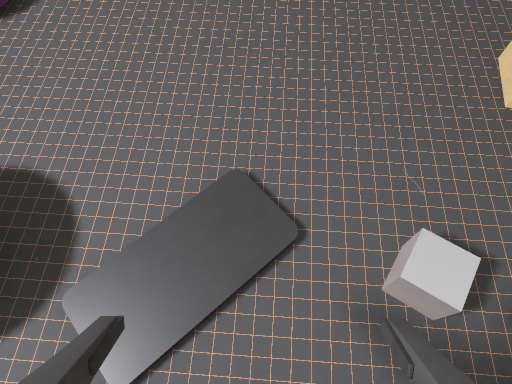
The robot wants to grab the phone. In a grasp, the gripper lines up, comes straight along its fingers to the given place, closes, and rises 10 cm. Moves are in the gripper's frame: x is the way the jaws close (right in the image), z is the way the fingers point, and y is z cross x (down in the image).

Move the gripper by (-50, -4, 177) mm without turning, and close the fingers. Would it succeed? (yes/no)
no

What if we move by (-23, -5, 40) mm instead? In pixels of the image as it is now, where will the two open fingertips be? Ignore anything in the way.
(105, 259) and (298, 260)

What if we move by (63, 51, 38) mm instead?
(299, 372) and (482, 375)
